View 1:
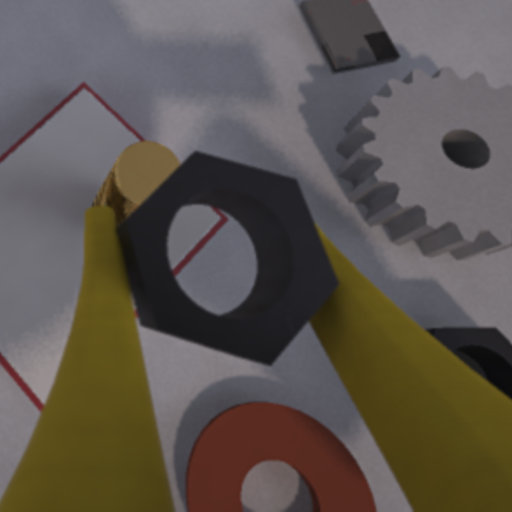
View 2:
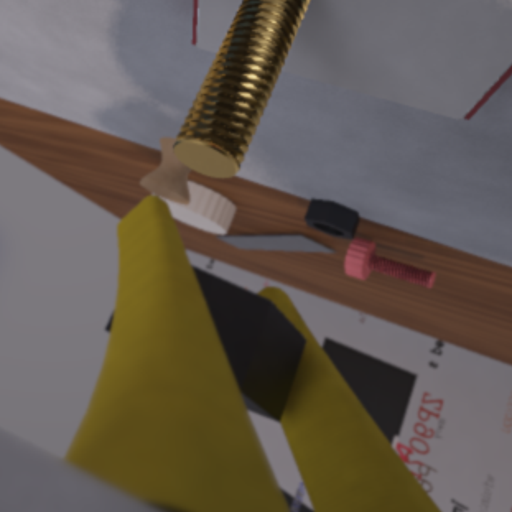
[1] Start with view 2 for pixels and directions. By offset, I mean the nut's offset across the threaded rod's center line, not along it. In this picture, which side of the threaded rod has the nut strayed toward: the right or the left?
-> It has strayed toward the right.
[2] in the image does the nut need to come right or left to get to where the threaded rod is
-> left
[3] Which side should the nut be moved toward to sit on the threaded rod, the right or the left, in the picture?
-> left
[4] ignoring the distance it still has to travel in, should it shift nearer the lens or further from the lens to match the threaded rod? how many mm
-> further from the lens, 12.8 mm
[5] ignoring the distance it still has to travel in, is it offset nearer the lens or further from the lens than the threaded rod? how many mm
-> nearer the lens, 12.8 mm
